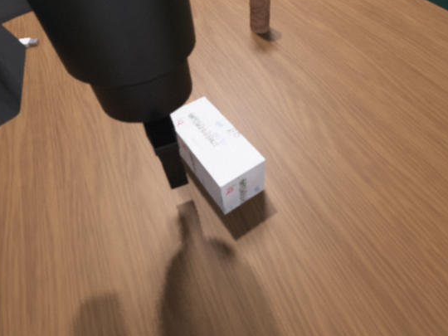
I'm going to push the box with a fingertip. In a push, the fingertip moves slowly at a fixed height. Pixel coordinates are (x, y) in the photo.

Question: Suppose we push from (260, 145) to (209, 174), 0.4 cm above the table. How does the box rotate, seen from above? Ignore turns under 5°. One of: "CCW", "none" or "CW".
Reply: CW
